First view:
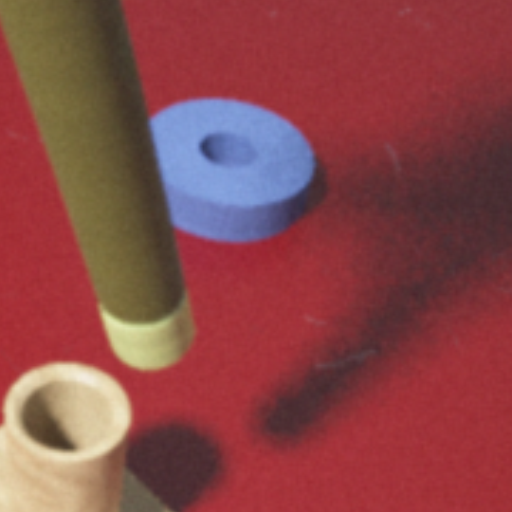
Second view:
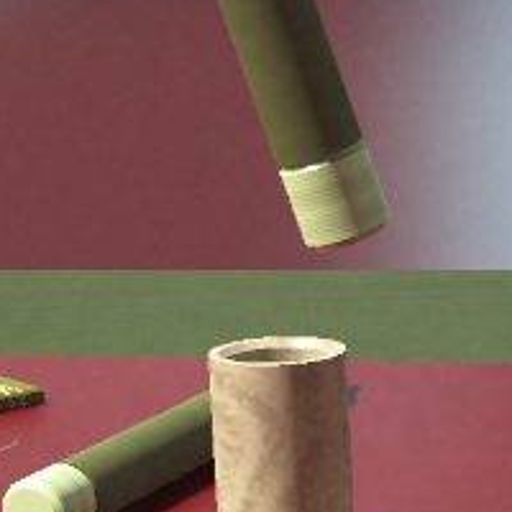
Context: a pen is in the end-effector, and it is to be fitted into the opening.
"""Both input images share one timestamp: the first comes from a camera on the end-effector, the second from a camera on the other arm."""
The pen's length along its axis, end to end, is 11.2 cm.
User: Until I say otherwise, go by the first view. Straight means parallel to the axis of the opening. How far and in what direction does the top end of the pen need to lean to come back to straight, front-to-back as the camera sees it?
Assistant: 12° away from the camera
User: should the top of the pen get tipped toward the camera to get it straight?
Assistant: no
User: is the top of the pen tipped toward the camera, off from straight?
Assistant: yes
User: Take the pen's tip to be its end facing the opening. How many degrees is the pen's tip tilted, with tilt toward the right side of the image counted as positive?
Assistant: 12°
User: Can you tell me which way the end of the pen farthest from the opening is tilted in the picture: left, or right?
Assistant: Left
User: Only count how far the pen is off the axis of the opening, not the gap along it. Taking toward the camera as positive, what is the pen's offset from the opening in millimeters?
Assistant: -2 mm
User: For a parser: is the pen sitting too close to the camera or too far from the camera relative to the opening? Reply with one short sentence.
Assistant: It is too far from the camera.
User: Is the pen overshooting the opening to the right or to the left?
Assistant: right
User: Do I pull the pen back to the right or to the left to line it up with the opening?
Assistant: left
